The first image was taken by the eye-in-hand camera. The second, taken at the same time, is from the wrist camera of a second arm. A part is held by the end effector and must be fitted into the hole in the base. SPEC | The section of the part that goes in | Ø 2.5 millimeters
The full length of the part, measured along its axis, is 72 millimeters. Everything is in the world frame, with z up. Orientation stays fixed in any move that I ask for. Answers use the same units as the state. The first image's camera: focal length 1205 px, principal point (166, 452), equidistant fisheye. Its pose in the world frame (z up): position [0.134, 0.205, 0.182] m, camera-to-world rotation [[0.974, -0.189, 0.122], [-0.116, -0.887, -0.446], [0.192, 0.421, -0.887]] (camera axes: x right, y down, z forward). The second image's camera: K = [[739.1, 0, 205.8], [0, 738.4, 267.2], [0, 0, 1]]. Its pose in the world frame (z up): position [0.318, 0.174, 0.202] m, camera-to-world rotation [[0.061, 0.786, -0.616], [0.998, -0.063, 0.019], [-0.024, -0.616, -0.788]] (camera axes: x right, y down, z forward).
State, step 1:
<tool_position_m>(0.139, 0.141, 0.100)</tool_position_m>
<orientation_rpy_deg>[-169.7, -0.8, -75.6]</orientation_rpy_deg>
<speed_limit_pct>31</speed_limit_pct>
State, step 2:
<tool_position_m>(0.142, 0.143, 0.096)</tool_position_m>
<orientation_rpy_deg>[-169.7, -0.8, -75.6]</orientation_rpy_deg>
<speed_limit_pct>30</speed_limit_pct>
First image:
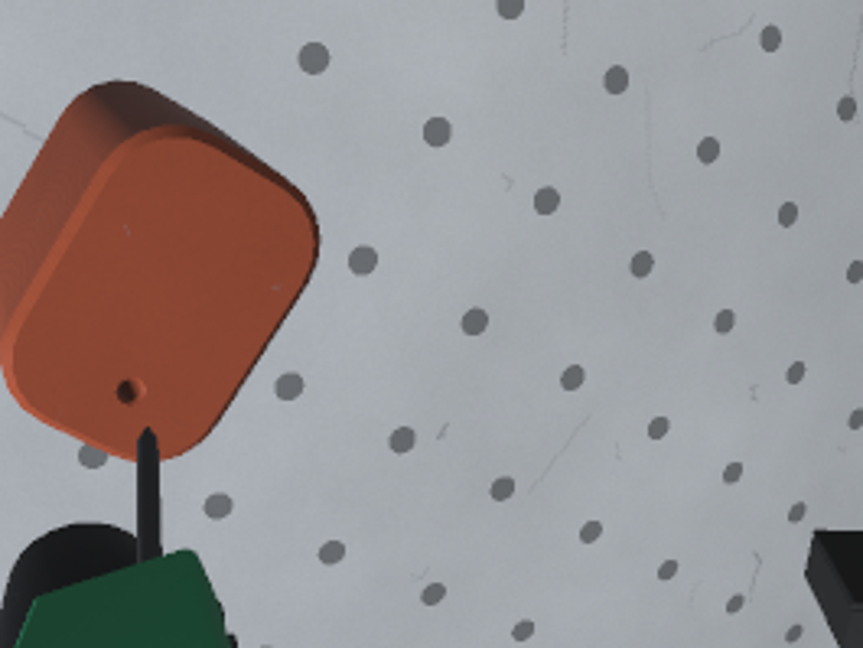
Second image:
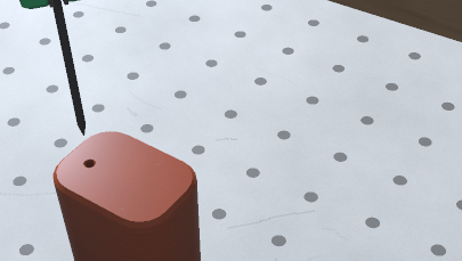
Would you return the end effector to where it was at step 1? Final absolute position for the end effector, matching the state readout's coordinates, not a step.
(0.139, 0.141, 0.100)
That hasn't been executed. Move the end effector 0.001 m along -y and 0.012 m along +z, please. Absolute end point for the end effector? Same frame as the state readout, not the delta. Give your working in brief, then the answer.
Now at (0.142, 0.143, 0.096)
Move by (0.000, -0.001, 0.012)
x: 0.142 + 0.000 = 0.142
y: 0.143 - 0.001 = 0.142
z: 0.096 + 0.012 = 0.108
Answer: (0.142, 0.142, 0.108)
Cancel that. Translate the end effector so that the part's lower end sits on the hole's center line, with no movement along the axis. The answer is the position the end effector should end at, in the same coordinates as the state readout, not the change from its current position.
(0.142, 0.143, 0.096)
